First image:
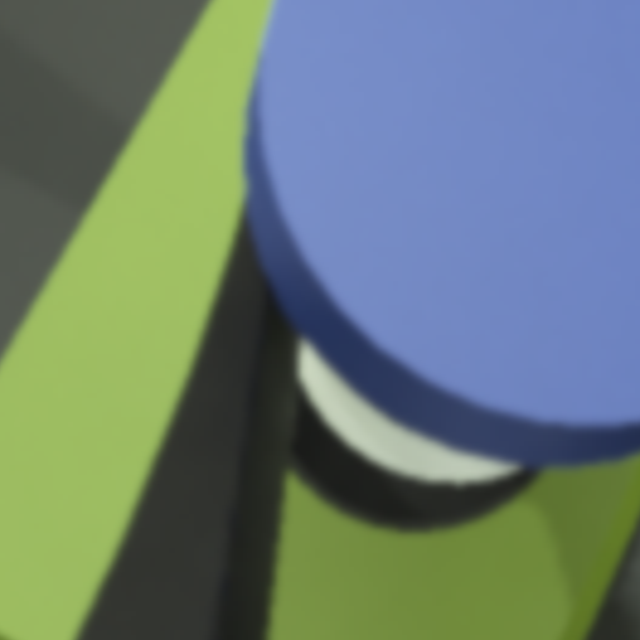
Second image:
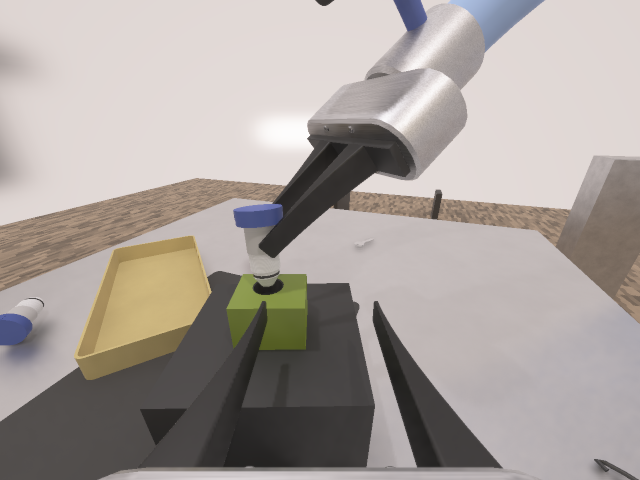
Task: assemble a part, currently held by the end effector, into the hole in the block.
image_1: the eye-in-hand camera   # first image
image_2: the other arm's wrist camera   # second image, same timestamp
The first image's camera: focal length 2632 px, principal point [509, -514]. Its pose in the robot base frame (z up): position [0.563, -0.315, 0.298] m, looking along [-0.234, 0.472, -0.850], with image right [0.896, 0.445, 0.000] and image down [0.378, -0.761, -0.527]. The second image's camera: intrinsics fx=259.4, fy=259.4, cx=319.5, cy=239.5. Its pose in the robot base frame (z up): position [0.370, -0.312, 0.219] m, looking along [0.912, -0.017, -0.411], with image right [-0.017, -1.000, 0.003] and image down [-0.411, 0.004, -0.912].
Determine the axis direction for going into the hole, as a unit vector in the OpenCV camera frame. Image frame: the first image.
[0.00, 0.53, 0.85]
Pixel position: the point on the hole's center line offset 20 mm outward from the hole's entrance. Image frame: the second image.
[266, 262]
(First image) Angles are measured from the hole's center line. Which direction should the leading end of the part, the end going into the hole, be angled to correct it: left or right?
right
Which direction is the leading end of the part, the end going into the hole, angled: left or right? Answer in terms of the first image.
left
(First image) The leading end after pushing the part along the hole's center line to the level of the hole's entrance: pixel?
[425, 359]
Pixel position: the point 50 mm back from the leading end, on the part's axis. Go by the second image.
[259, 219]
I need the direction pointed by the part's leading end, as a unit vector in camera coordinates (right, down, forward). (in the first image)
[-0.16, 0.51, 0.84]
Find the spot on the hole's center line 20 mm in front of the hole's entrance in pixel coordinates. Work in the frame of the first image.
[410, 284]
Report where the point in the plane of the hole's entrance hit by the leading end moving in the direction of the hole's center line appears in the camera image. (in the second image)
[268, 285]
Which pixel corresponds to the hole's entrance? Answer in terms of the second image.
[268, 285]
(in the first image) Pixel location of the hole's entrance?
[419, 359]
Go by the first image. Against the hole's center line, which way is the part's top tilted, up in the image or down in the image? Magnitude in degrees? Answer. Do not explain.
down, 1°
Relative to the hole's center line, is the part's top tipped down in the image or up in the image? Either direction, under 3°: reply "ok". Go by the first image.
ok
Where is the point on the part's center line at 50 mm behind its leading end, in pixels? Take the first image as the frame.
[549, 142]
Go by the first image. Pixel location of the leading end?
[425, 353]
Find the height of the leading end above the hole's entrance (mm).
1.6 mm
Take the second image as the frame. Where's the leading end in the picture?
[267, 283]
